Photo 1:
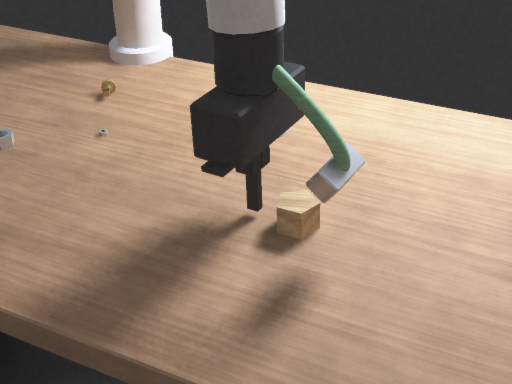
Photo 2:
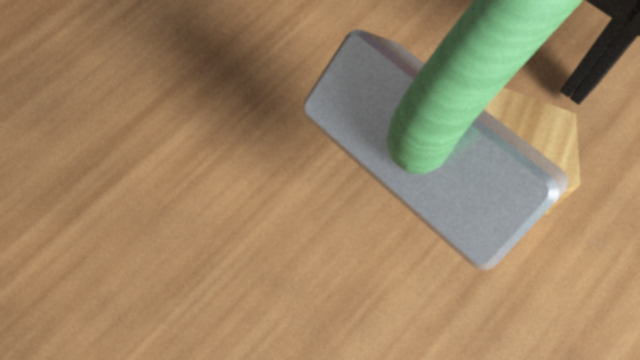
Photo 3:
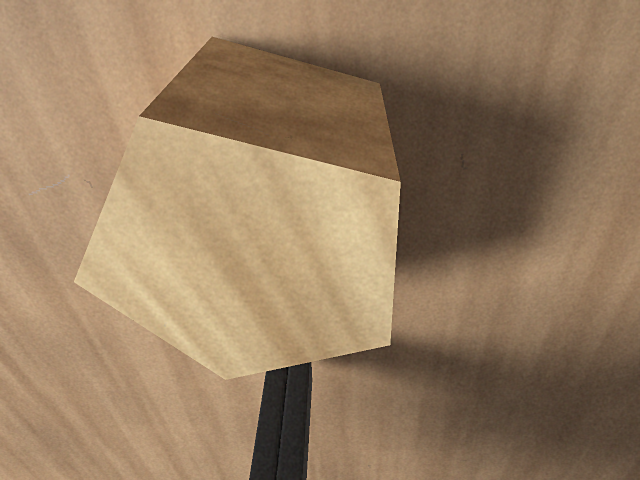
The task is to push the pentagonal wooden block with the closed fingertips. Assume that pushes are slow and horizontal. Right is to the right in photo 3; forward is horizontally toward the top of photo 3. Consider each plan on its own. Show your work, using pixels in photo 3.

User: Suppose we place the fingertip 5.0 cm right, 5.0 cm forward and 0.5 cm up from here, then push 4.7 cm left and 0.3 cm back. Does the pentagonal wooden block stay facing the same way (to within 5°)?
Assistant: Center of mass: (263, 210)
Path: (624, 189) to (297, 199)
The line of the push goes through the center of mass.
That leaves almost no lever to turn it.
Answer: Yes.

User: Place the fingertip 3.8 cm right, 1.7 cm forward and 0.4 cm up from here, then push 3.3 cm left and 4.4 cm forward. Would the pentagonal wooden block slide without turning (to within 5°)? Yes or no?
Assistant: Center of mass: (263, 210)
Path: (482, 335) to (307, 109)
Looking along the push, its line passes 1.4 cm right of the center of mass.
Pushing on the right turns it counterclockwise.
Answer: No

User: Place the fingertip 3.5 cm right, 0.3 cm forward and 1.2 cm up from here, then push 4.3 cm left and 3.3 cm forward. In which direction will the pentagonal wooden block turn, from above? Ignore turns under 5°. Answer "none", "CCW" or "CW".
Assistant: Center of mass: (263, 210)
Path: (462, 410) to (226, 286)
Looking along the push, its line passes 1.3 cm left of the center of mass.
Pushing on the left turns it clockwise.
Answer: CW

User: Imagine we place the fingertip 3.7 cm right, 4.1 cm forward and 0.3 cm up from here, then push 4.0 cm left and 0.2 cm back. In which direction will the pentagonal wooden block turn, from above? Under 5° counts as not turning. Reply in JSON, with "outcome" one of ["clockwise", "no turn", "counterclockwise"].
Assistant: Center of mass: (263, 210)
Path: (510, 226) to (262, 232)
Looking along the push, its line passes 0.8 cm left of the center of mass.
Pushing on the left turns it clockwise.
Answer: {"outcome": "clockwise"}
